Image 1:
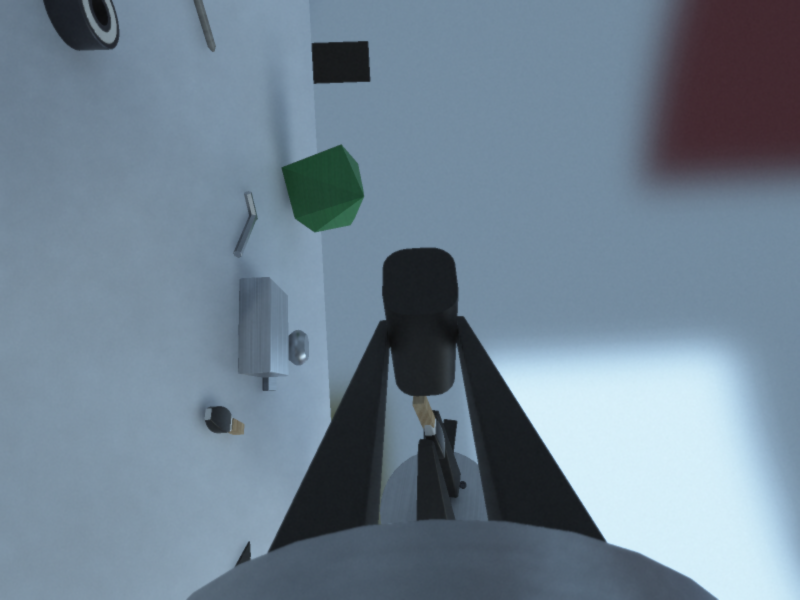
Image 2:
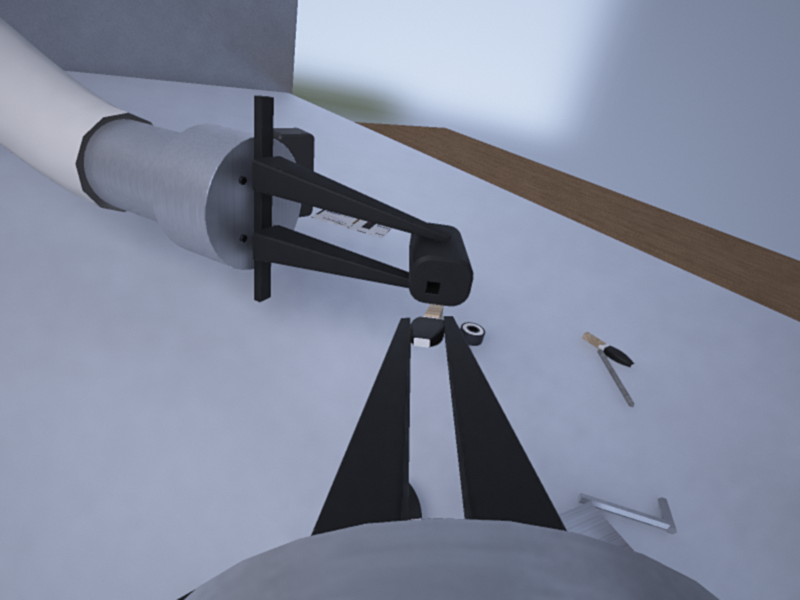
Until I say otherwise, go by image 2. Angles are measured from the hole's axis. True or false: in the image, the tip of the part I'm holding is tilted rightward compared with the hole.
True
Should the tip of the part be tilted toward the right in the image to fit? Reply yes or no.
no
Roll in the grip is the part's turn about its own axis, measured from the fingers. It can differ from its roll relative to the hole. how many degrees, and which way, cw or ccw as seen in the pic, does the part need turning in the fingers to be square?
8° ccw
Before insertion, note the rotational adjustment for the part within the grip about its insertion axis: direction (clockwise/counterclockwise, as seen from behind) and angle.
Counterclockwise, 8°
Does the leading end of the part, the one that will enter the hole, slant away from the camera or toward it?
away
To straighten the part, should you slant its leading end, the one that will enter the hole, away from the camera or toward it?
toward
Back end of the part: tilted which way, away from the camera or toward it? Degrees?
Toward the camera, 15°
